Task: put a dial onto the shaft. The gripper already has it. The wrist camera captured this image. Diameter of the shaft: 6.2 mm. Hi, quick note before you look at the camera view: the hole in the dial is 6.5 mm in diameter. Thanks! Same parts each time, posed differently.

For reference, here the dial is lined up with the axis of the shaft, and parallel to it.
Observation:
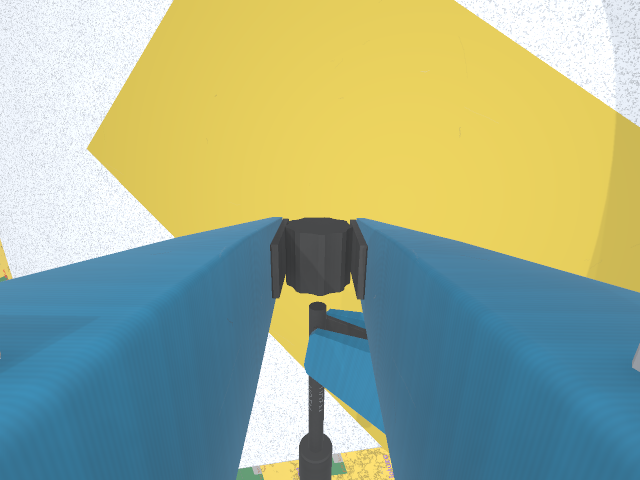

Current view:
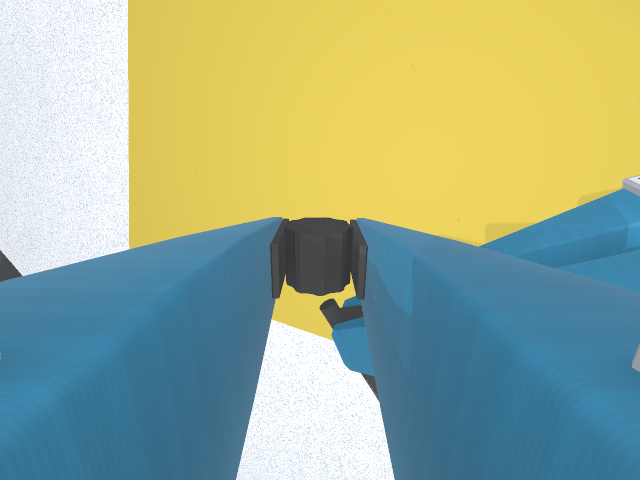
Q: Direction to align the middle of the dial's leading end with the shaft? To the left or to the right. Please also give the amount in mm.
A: Left, 2 mm
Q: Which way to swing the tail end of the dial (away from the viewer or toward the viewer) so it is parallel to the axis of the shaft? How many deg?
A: Away, 10 deg
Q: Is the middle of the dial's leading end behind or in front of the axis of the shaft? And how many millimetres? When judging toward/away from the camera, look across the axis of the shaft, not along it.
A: 0 mm
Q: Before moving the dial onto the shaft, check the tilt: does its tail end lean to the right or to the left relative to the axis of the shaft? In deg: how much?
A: Right, 29 deg

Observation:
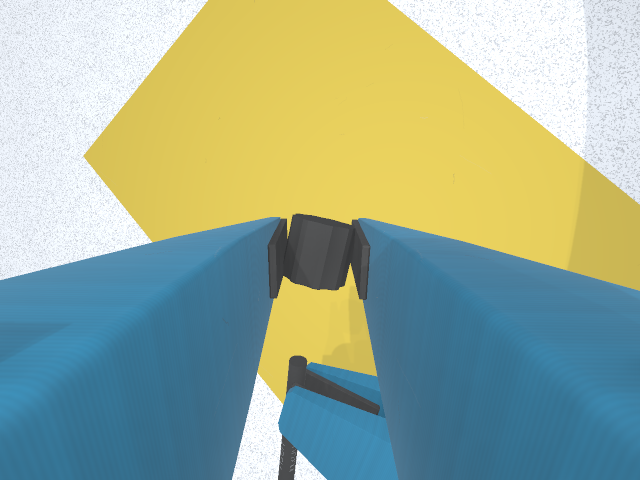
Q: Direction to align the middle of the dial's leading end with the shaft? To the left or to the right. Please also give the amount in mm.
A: Left, 2 mm
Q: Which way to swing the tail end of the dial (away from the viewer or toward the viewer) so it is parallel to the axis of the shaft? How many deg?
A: Toward, 5 deg
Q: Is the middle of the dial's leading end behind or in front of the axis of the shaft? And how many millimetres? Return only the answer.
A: Behind, 5 mm
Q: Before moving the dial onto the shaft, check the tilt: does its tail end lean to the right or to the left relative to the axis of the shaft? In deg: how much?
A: Right, 6 deg

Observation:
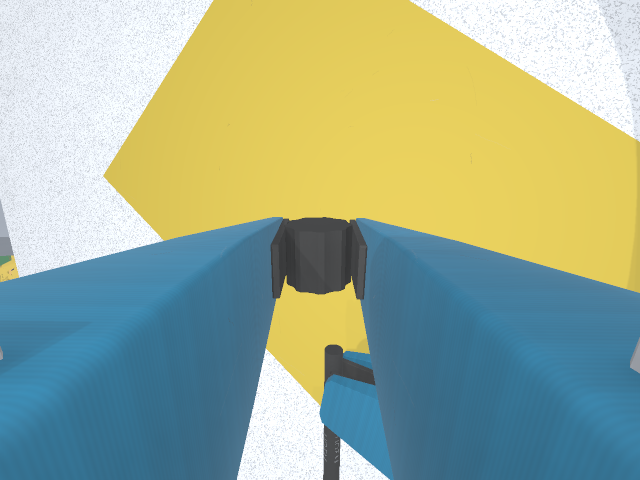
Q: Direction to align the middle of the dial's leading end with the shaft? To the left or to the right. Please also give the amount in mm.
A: Right, 5 mm
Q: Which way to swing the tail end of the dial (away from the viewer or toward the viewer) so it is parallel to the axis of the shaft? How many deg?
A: Away, 2 deg
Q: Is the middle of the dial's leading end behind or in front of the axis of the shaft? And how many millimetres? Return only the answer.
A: Behind, 7 mm
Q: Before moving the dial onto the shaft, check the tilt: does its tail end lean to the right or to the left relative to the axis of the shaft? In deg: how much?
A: 0 deg

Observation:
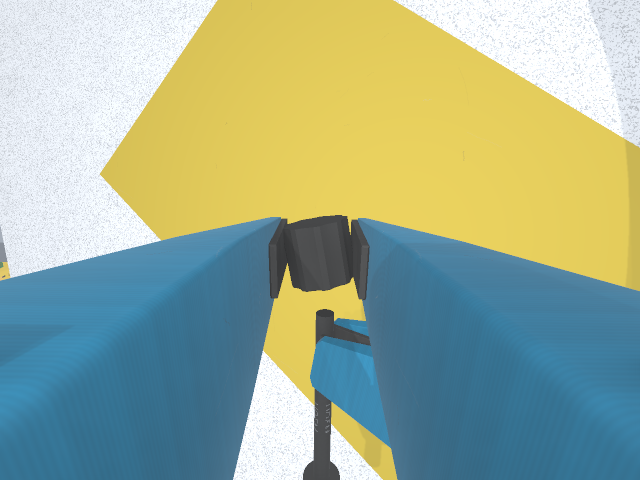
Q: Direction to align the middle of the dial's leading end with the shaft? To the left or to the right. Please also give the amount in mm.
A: Right, 1 mm
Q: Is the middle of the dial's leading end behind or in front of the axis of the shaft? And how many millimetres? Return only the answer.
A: Behind, 3 mm
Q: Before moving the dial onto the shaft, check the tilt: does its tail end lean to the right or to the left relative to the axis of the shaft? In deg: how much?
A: Left, 11 deg

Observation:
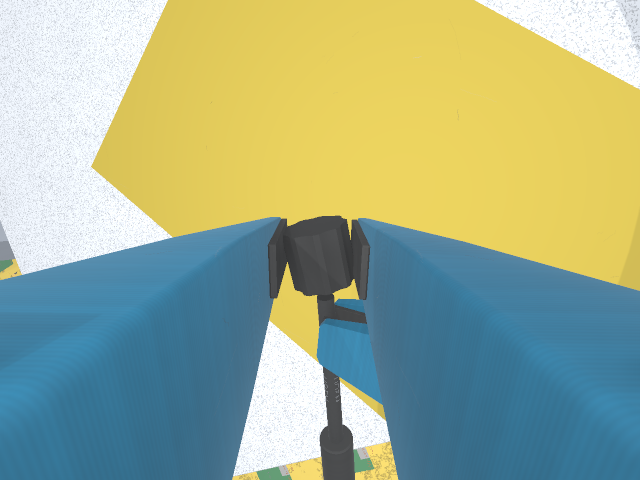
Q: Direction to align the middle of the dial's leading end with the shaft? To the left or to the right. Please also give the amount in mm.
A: 0 mm
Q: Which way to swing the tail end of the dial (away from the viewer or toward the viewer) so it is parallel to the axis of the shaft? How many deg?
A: 0 deg
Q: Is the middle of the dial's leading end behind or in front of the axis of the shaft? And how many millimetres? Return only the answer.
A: In front, 1 mm
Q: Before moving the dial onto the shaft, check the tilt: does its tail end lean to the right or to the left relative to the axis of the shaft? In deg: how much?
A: Left, 7 deg

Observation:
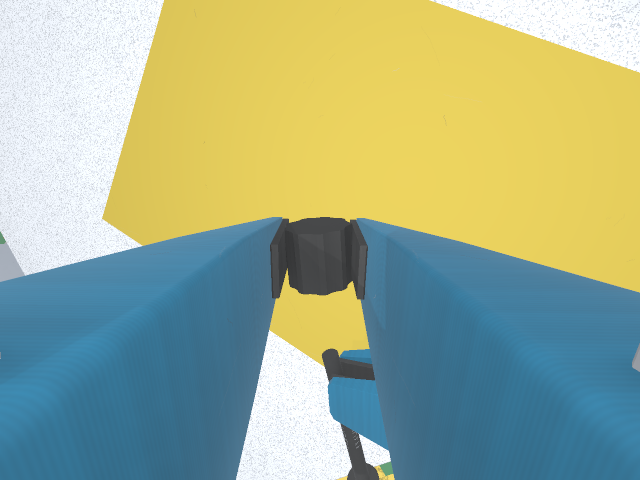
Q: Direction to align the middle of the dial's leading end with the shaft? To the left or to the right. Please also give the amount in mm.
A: Left, 4 mm
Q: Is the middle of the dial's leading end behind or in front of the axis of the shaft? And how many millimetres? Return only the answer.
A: Behind, 1 mm
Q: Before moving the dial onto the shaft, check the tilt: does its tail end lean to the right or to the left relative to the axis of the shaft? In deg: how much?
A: Right, 9 deg

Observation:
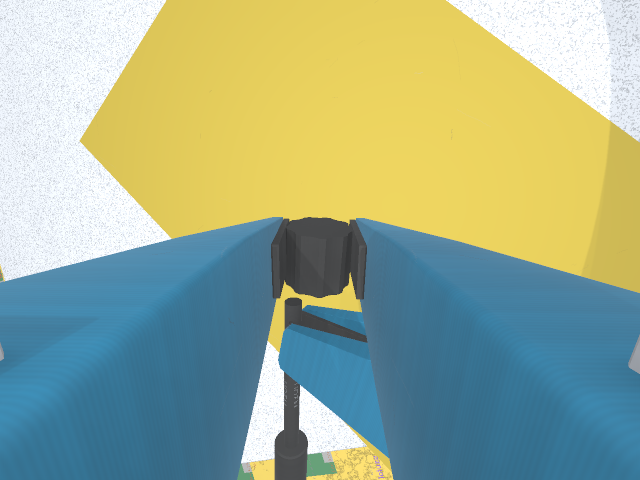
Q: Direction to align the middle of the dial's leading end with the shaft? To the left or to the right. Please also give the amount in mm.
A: Left, 8 mm
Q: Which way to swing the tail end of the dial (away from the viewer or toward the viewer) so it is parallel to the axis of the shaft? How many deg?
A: Away, 3 deg
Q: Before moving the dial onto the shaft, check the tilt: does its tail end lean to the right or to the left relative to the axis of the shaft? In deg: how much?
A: Right, 1 deg
